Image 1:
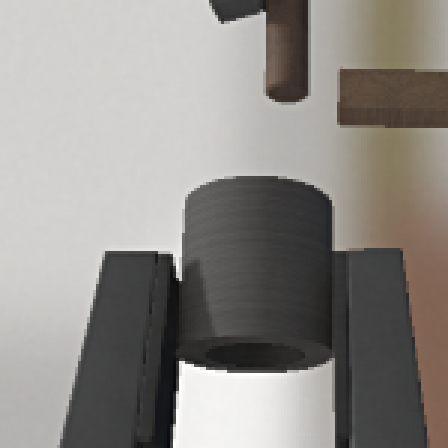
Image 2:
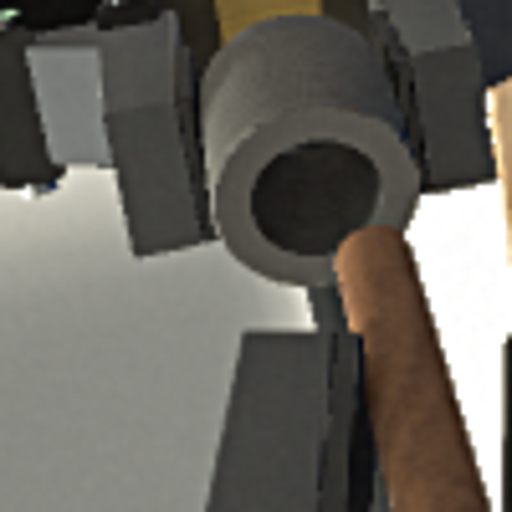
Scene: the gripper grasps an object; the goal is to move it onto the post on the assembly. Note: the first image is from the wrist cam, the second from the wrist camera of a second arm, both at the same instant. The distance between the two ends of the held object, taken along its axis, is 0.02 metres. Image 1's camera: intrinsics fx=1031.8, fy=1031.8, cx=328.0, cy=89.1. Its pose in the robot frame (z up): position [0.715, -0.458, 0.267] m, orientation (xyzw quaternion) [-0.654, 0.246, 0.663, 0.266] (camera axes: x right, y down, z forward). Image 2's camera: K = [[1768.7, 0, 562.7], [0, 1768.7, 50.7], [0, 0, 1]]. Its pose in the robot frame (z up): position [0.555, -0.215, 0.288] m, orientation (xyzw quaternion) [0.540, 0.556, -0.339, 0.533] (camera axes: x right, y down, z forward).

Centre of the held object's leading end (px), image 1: [258, 203]
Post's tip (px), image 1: [287, 93]
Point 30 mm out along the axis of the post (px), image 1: [284, 292]
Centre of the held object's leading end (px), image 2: [317, 199]
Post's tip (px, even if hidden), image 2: [374, 257]
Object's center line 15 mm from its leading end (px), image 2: [300, 124]
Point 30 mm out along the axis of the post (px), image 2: [331, 94]
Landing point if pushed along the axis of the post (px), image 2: [343, 314]
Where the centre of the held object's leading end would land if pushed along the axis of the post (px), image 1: [262, 78]
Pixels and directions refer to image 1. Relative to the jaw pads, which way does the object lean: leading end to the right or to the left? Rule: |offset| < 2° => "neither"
neither
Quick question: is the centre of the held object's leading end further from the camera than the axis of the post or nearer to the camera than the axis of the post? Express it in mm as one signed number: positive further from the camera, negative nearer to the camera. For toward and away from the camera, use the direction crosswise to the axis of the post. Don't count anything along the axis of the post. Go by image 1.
-4.7
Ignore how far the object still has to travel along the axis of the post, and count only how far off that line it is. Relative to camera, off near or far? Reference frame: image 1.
Near
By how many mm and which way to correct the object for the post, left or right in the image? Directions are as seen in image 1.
3.6 mm right
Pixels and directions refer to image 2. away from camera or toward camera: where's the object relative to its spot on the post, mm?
away from camera, 4.7 mm
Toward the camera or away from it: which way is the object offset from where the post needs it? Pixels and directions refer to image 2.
Away
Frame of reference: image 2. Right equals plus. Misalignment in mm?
-3.6 mm
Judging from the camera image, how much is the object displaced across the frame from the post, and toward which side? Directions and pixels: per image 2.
3.6 mm toward the left
